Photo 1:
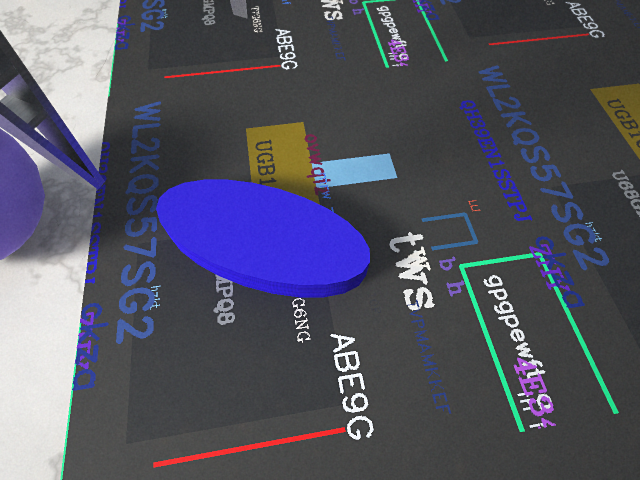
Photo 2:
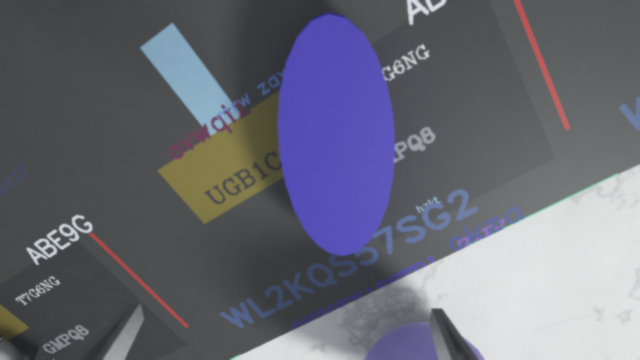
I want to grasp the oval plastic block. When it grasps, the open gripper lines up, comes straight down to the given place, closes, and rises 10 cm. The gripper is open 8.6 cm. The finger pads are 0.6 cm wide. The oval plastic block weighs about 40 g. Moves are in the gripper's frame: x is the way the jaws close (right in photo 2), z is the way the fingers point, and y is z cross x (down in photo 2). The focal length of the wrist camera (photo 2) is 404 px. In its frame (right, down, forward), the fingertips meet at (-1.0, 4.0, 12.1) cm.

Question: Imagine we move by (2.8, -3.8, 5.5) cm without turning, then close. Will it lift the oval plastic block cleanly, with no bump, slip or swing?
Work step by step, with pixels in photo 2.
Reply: Open fingertips: (257, 133) and (483, 136)
Their height above the table: 0.8 cm
Way in: clear.
The fingers overlap it by 0.6 cm from their tips.
Width at the pads: 4.2 cm
Once gripped, the pads press on it head-on.
Weight: about 40 g
Center of mass: (336, 144), 0.5 cm horizontally from the middle of where it's gripped
The pads can hold that.
Answer: Yes

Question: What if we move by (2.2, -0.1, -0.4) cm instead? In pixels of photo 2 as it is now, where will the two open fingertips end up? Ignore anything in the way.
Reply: (210, 320) and (508, 325)

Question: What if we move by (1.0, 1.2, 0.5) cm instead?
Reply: (186, 330) and (452, 334)

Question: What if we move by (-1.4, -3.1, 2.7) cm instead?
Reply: (117, 176) and (380, 180)

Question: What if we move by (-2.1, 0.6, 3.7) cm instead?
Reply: (130, 252) and (352, 255)
